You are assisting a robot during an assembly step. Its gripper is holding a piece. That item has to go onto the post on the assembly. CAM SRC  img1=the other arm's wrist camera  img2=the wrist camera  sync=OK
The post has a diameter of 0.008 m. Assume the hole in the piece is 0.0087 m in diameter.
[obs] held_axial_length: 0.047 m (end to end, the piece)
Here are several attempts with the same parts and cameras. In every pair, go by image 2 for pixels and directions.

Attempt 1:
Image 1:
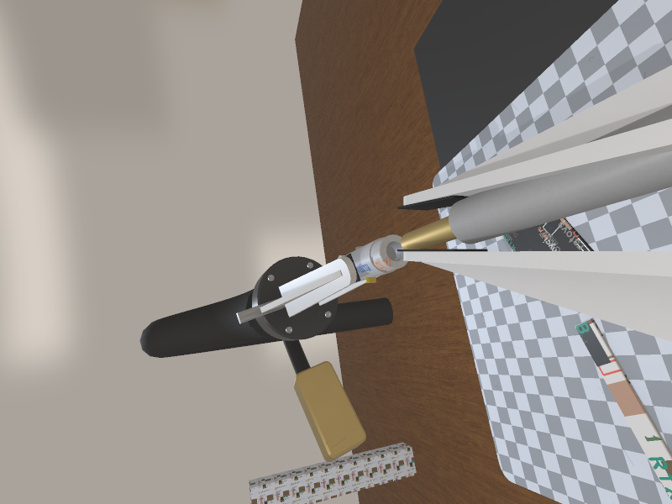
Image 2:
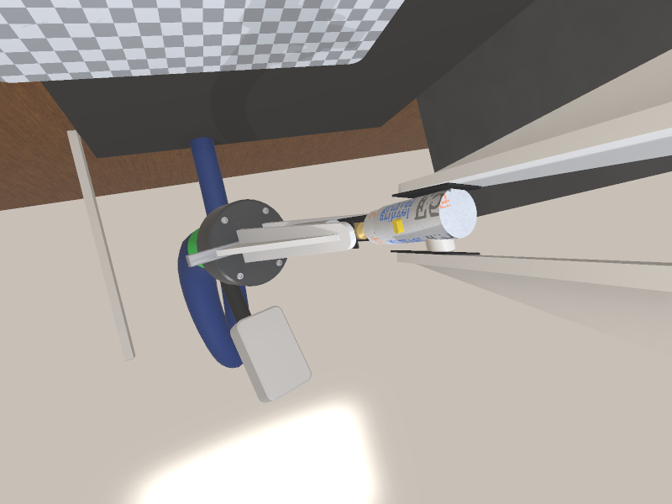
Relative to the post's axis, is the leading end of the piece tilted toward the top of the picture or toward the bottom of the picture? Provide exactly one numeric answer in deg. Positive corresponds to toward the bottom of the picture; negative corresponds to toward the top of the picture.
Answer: 4

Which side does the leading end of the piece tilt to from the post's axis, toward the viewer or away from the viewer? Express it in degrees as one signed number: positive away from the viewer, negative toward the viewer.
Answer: 1

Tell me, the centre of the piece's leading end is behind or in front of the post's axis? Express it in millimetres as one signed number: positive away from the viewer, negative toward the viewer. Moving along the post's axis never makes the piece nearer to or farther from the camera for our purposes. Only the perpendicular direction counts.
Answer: -1.0

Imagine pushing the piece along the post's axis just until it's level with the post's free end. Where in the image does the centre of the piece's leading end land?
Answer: (364, 228)

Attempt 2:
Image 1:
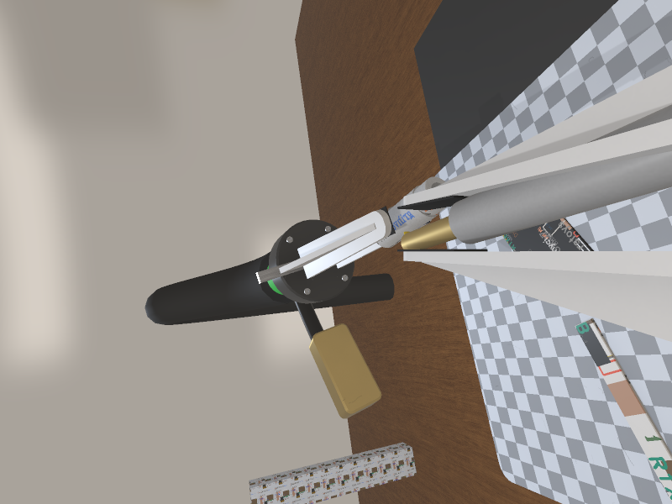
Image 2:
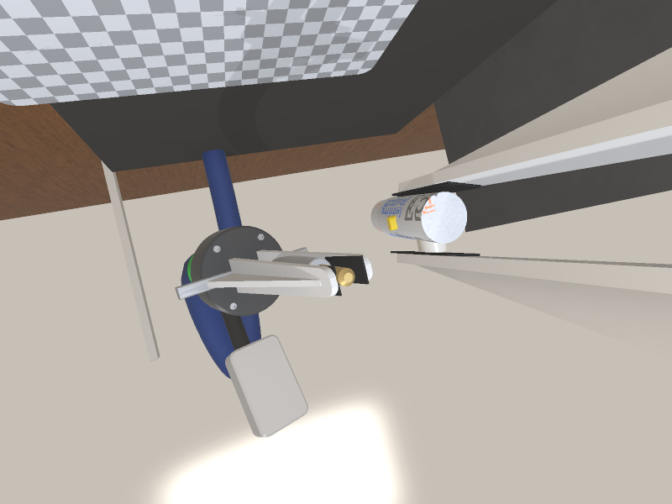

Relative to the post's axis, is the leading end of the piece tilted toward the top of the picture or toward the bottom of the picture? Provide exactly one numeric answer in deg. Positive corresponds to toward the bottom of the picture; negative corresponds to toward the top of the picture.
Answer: -5

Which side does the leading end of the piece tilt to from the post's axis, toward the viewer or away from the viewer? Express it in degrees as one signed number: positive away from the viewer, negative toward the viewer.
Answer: 9

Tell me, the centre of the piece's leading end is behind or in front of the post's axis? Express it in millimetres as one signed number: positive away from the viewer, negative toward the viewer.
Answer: 17.2

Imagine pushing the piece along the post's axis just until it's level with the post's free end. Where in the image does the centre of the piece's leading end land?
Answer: (384, 216)

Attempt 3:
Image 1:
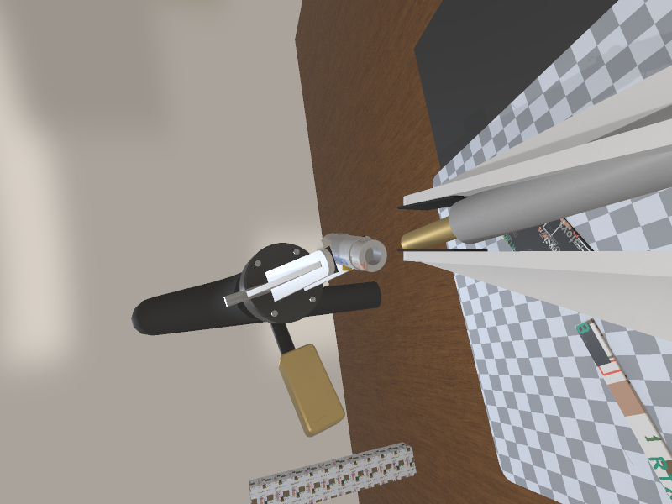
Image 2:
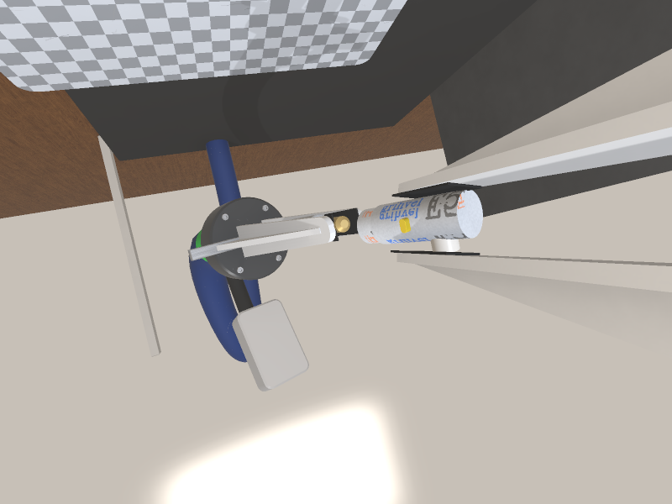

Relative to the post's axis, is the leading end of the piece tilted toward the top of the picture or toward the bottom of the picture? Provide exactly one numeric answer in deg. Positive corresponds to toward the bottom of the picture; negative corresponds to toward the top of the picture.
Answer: 2

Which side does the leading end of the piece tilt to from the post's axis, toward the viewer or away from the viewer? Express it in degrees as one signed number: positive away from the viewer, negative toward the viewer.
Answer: -16

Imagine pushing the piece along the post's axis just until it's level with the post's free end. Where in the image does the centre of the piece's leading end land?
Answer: (344, 228)

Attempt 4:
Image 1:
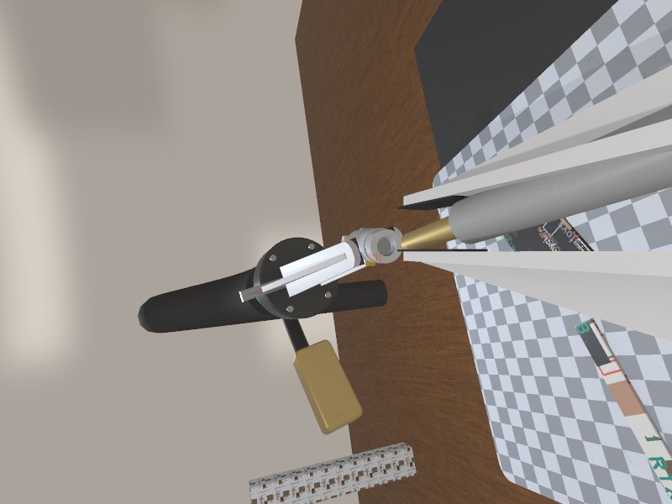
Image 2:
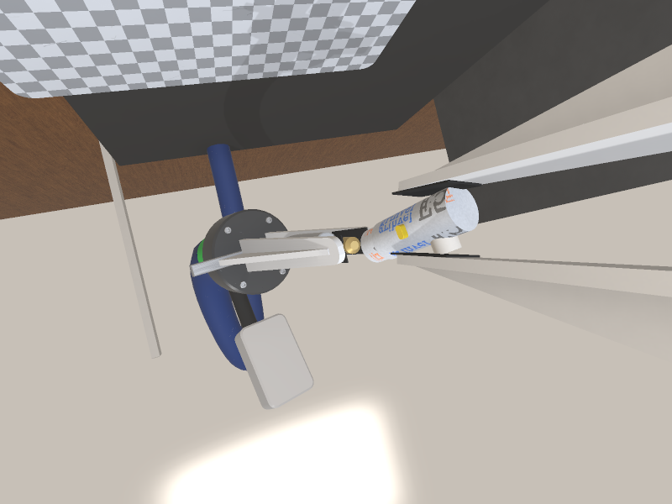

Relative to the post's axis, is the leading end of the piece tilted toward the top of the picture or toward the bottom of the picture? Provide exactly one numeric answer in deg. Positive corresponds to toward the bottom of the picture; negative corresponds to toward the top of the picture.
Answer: 16

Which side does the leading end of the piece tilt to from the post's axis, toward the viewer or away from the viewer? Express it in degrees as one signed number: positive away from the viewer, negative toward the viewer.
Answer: -9

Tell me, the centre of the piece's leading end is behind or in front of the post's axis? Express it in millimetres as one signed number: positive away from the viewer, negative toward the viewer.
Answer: 2.2

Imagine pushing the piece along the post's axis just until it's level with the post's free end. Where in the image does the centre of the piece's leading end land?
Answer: (358, 245)

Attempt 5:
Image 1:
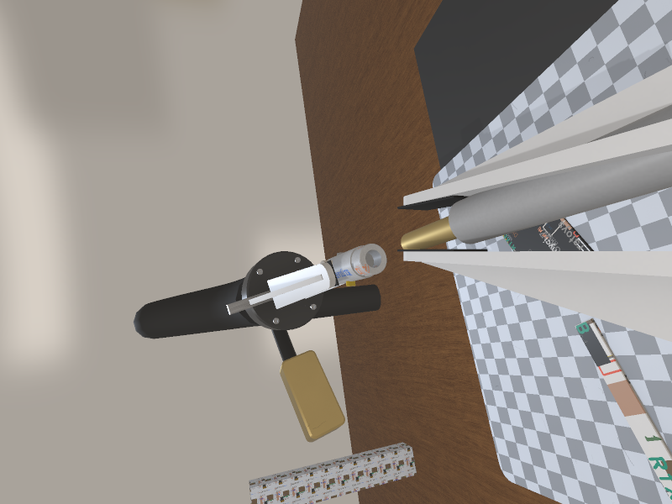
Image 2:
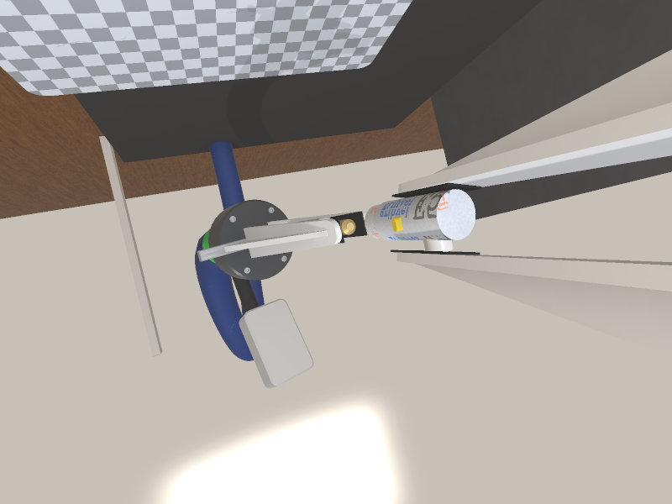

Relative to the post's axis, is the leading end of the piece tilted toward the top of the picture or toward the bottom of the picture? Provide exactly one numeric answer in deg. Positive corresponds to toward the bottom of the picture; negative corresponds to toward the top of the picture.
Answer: 0

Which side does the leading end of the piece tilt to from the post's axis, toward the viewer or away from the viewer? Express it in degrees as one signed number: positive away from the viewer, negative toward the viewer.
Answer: -1

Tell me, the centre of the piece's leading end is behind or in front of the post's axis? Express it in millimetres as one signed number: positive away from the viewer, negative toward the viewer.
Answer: -0.8

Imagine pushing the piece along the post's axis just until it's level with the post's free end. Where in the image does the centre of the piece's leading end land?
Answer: (348, 224)

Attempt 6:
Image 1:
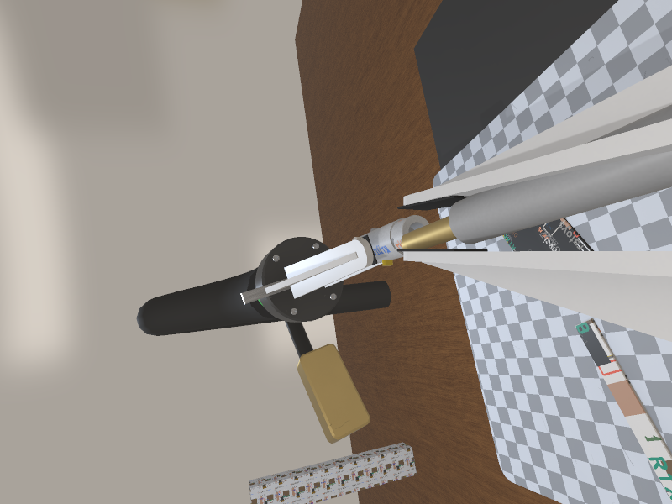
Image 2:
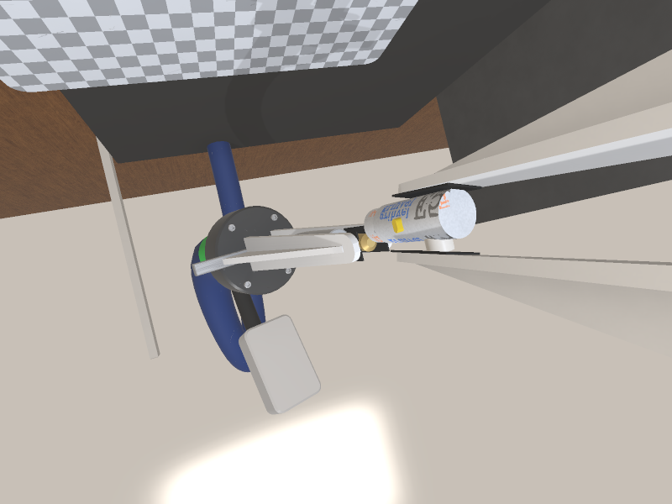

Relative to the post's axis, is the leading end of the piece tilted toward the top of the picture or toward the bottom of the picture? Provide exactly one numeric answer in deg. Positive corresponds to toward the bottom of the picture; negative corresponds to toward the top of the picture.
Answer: 2

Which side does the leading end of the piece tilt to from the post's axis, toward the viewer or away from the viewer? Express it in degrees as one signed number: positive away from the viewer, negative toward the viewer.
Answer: -2

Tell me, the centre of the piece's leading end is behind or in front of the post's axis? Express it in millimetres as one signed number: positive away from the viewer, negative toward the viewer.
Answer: 3.6

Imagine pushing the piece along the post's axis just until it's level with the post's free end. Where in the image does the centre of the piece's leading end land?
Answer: (377, 225)
